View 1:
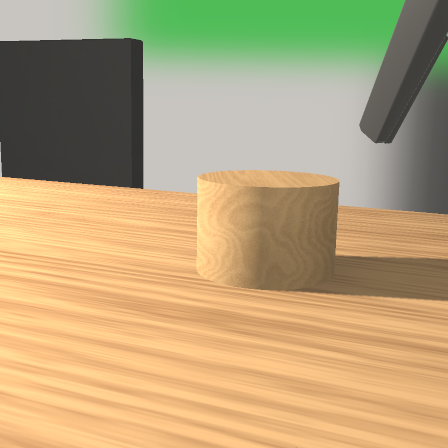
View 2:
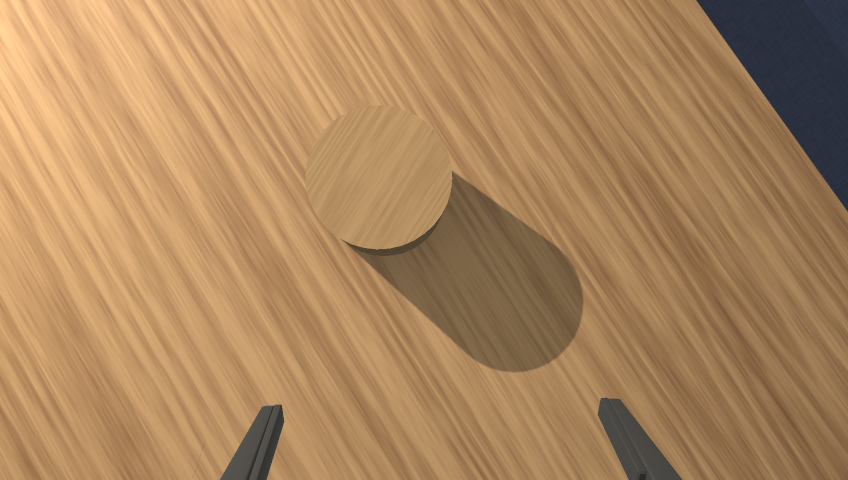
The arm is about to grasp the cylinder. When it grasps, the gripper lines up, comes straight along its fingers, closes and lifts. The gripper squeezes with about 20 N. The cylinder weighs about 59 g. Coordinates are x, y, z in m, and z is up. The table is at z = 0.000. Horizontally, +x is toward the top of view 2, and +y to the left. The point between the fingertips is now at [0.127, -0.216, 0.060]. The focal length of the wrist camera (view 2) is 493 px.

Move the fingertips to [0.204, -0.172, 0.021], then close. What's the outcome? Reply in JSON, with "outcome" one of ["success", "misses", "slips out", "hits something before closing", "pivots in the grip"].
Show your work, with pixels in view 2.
Open fingertips: [208, 199] and [455, 197]
Their height above the table: 0.021 m
Way in: clear.
The fingers overlap it by 0.023 m from their tips.
Width at the pads: 0.055 m
Once gripped, the pads press on it about 5° from head-on.
Weight: about 59 g
Center of mass: [382, 186]
The pads can hold that.
Answer: {"outcome": "success"}

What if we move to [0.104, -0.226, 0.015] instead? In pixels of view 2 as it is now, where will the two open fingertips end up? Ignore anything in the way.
[335, 440] and [584, 435]

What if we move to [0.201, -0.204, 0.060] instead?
[254, 188] and [556, 185]

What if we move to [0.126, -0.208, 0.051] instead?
[269, 407] and [568, 400]

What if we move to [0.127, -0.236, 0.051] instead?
[348, 405] and [645, 399]

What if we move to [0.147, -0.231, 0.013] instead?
[348, 336] and [589, 332]

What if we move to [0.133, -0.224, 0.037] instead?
[323, 379] and [597, 373]
